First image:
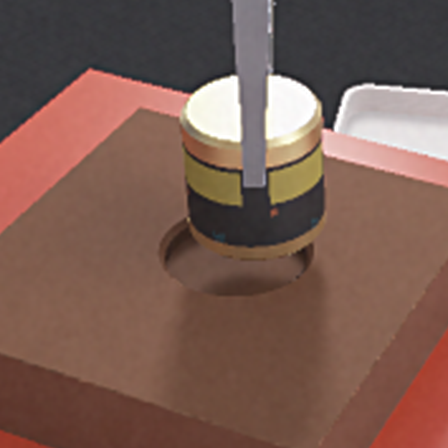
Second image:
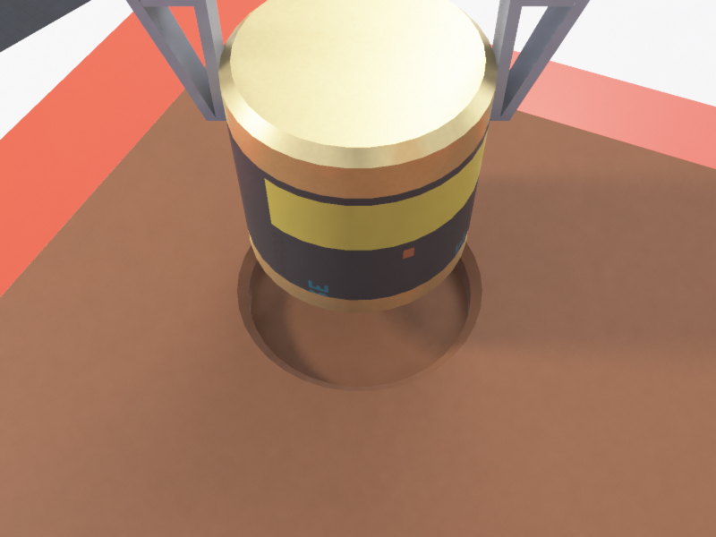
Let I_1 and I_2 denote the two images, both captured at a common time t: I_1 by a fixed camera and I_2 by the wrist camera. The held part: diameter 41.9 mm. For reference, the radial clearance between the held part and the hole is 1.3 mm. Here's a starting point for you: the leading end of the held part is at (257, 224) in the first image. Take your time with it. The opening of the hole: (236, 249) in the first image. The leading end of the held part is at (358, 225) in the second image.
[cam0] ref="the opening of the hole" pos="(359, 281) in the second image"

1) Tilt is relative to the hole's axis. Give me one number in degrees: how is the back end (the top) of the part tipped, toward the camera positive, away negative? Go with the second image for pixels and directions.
+2.3°
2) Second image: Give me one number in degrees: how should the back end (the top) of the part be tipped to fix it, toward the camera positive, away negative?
-2.3°
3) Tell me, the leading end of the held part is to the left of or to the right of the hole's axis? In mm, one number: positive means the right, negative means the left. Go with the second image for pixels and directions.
-0.3
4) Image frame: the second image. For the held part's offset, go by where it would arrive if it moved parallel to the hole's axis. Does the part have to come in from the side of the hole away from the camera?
Yes
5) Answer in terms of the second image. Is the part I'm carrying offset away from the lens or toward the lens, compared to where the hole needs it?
It's offset away from the lens.
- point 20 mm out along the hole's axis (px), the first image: (235, 196)
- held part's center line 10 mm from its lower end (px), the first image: (256, 197)
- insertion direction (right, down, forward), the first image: [-0.02, 0.84, 0.55]
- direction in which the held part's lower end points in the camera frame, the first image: [0.02, 0.84, 0.54]
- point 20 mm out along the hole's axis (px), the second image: (359, 216)
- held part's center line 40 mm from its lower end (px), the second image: (357, 65)
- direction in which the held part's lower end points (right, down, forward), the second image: [0.00, 0.56, 0.83]
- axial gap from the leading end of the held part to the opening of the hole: 9.3 mm
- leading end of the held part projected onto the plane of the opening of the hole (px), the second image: (358, 254)
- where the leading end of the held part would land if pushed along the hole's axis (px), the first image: (258, 249)
